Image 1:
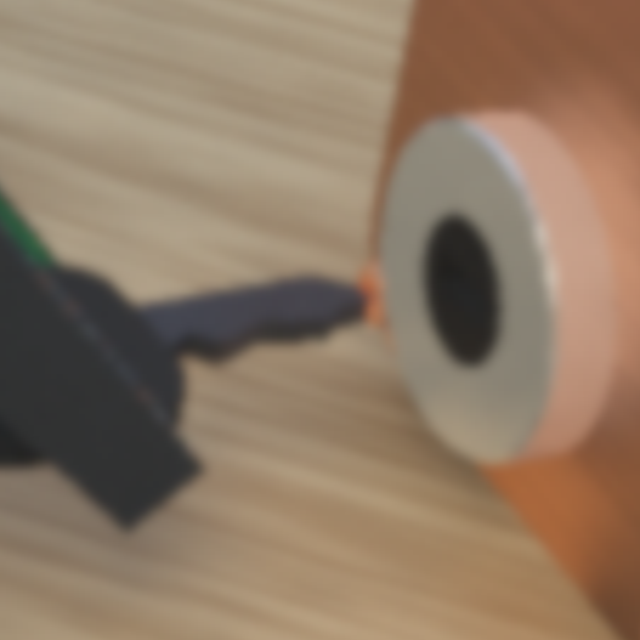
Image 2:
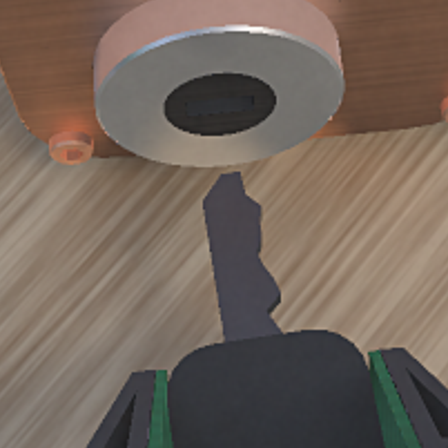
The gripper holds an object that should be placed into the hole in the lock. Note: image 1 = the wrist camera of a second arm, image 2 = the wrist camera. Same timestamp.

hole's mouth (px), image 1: (461, 290)
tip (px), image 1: (361, 304)
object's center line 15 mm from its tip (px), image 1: (203, 332)
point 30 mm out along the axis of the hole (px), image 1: (138, 332)
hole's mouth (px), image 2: (219, 105)
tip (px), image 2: (230, 178)
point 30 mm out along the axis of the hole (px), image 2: (242, 345)
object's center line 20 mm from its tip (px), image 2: (259, 341)
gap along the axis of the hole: 9.9 mm
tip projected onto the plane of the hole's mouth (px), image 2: (223, 103)
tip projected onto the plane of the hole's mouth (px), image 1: (465, 290)
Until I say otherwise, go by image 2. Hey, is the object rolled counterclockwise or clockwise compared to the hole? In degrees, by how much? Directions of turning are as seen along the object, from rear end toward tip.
0°
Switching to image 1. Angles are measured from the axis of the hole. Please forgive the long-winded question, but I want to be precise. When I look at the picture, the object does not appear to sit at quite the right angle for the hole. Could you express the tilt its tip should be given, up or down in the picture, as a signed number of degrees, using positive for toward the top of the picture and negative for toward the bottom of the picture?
-2°
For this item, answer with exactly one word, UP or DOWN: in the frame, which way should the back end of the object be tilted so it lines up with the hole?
UP
